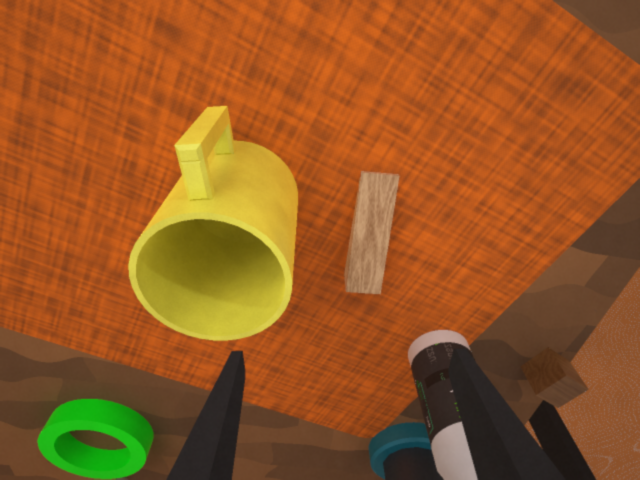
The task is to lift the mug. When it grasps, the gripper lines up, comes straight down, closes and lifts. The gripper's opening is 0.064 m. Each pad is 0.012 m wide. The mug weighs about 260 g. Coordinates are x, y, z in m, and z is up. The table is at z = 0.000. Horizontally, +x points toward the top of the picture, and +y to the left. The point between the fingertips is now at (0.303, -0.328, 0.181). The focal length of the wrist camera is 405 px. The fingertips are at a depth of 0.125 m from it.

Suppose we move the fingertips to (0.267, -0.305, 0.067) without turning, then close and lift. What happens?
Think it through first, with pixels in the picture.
Open fingertips: (239, 252) and (347, 251)
Their height above the table: 0.067 m
Way in: clear.
The fingers overlap it by 0.035 m from their tips.
Width at the pads: 0.006 m
Once gripped, the pads press on it about 5° from head-on.
Weight: about 260 g
Center of mass: (229, 218), 0.041 m horizontally from the middle of where it's gripped
The pads can hold that.
Answer: It's held firmly, and lifts cleanly.
